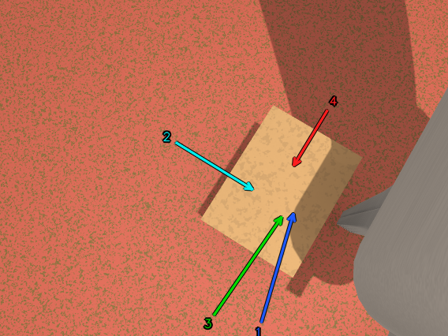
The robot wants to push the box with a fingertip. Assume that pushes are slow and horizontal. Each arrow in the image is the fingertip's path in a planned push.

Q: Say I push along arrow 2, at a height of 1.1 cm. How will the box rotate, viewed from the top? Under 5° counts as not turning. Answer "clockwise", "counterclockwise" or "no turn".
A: no turn
